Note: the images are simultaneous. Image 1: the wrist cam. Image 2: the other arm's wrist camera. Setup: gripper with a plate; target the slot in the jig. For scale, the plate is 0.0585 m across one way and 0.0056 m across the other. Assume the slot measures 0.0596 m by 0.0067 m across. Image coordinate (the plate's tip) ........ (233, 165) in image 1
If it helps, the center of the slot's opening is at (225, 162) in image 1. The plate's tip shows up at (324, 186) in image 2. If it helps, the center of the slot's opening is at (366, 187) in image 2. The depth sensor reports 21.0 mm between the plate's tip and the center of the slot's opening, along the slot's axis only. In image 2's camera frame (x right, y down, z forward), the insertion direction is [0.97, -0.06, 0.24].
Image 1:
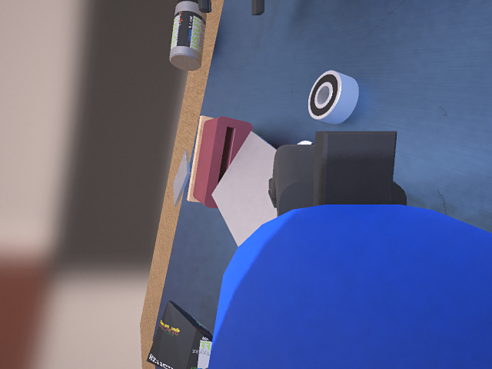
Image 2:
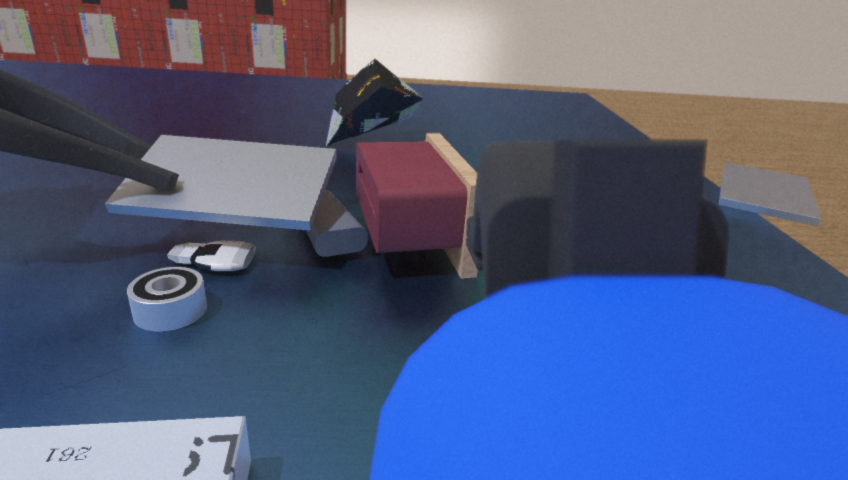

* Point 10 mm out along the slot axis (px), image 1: (229, 163)
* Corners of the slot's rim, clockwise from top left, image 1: (227, 126), (234, 128), (223, 198), (215, 197)
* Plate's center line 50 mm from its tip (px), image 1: (257, 194)
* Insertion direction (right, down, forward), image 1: [-0.41, -0.13, 0.90]
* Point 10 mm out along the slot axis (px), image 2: (346, 188)
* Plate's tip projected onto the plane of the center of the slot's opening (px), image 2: (366, 185)
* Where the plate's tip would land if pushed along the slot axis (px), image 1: (224, 163)
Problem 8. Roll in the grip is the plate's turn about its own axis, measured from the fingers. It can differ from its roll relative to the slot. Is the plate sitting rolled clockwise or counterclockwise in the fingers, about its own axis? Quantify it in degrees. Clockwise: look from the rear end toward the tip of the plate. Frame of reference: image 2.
Clockwise, 28 degrees
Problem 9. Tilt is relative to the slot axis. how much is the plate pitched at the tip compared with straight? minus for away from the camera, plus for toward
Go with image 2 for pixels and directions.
+17°
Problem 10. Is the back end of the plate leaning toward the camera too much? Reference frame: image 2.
No
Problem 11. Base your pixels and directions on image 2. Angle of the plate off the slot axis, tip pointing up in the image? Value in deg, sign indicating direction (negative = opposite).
-7
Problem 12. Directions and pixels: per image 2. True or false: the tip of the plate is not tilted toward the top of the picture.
True
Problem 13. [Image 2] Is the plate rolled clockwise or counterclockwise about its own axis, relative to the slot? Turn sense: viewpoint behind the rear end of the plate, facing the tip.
Clockwise
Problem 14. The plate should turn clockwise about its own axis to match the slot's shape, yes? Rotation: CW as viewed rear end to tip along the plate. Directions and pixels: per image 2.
No
